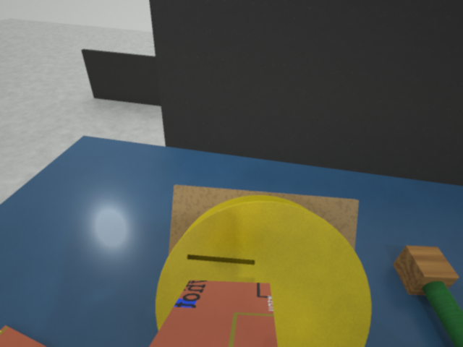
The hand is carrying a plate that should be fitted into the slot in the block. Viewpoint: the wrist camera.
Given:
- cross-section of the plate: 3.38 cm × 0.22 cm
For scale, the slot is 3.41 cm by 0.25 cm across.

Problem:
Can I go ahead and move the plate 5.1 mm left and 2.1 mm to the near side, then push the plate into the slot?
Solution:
No. Swing the plate's tail end 4° right, pivoting on its tip. Roll it 4° clockwise, as seen from its tail end. Then make that move, and guide it straight in.
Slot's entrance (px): (220, 259)
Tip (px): (229, 283)
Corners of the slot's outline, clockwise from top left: (187, 254), (255, 260), (254, 265), (186, 259)
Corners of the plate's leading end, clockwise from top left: (189, 279), (269, 282), (269, 288), (189, 284)
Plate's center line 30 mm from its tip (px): (219, 324)
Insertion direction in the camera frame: [0.02, -0.01, 1.00]
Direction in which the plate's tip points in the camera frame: [0.09, 0.00, 1.00]
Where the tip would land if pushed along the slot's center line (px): (230, 265)
